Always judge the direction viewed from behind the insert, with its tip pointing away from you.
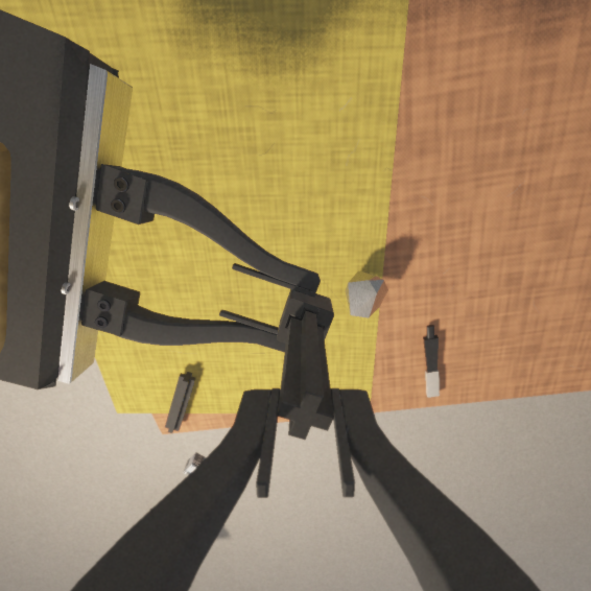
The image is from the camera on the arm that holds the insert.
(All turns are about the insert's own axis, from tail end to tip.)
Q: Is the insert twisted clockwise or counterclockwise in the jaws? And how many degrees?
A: 19° clockwise
